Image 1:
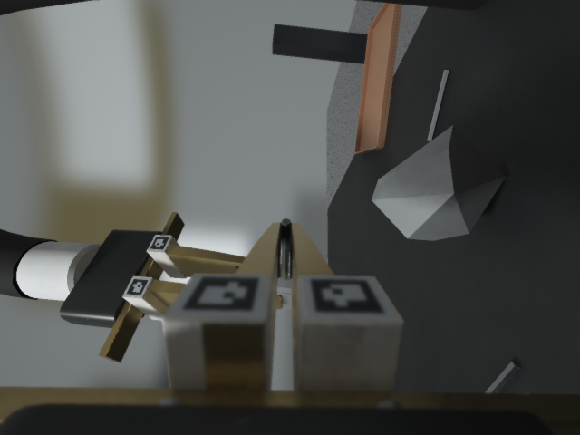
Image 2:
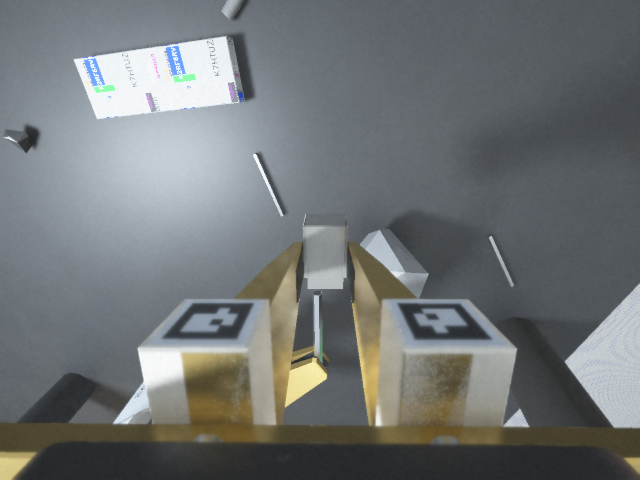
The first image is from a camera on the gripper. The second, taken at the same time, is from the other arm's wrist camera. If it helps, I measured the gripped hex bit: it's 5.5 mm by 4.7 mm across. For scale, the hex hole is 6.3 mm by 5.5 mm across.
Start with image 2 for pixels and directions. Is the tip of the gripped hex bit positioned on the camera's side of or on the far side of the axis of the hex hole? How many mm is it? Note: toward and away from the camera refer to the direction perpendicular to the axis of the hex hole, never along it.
0.0 mm
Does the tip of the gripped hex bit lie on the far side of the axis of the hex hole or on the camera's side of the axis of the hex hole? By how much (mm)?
0.0 mm
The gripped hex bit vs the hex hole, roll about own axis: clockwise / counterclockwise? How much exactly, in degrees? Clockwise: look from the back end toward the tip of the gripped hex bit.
Hard to tell from this view: somewhere between 8° clockwise and 24° counterclockwise. A closer look or another angle would help.
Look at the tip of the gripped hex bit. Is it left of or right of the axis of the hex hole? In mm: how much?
Left, 4.5 mm
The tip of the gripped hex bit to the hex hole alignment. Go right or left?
Right
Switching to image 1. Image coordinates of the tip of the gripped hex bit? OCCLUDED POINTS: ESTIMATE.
(284, 277)
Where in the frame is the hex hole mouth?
(285, 276)
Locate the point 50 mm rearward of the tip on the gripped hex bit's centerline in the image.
(285, 237)
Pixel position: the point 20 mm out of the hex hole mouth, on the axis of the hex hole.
(285, 263)
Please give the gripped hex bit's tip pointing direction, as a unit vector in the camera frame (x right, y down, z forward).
[-0.02, 0.63, 0.78]
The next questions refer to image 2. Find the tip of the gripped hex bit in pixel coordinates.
(317, 292)
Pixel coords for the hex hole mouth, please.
(325, 281)
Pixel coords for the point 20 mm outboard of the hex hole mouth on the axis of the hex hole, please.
(325, 311)
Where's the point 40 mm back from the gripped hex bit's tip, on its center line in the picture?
(318, 348)
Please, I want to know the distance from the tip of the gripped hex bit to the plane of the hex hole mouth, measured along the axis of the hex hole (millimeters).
7.4 mm
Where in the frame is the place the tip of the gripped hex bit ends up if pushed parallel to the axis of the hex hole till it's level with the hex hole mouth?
(317, 281)
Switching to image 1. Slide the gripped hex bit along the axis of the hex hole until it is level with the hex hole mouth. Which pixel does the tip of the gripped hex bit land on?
(284, 282)
